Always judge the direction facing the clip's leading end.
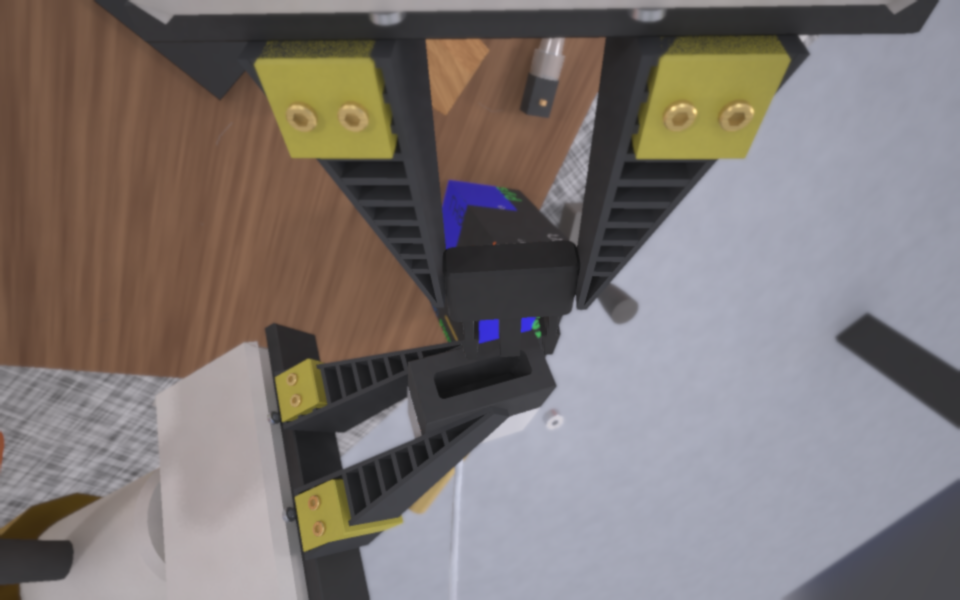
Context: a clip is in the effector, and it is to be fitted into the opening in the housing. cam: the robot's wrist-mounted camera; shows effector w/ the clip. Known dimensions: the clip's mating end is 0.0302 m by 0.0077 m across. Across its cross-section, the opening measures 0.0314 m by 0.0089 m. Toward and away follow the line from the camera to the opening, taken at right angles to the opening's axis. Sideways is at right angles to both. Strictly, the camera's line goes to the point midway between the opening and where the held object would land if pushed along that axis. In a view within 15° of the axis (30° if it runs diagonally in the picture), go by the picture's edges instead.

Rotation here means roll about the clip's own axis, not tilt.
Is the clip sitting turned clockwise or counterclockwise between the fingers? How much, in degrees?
clockwise, 6 degrees
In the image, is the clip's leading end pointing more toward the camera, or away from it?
away
